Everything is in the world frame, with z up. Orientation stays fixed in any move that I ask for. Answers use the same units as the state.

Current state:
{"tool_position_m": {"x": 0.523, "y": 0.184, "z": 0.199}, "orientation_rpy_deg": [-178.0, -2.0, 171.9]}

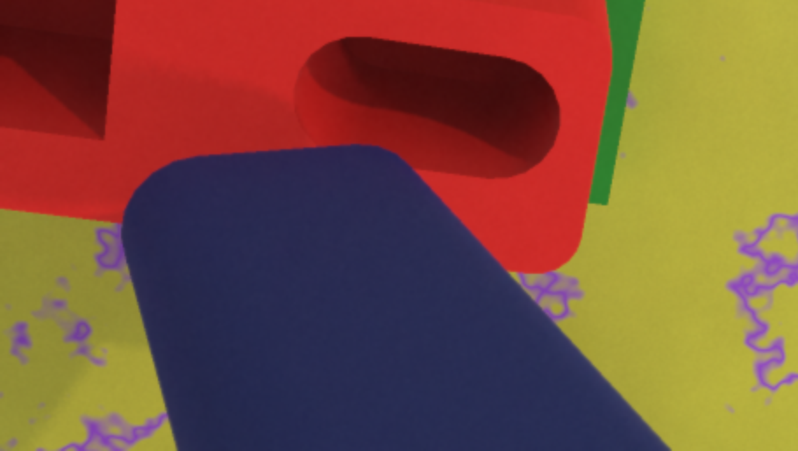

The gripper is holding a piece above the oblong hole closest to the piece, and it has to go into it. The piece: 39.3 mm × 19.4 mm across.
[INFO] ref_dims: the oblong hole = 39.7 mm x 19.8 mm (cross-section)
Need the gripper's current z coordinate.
0.199
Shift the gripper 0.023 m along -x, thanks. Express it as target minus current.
{"x": -0.023, "y": 0.000, "z": 0.000}
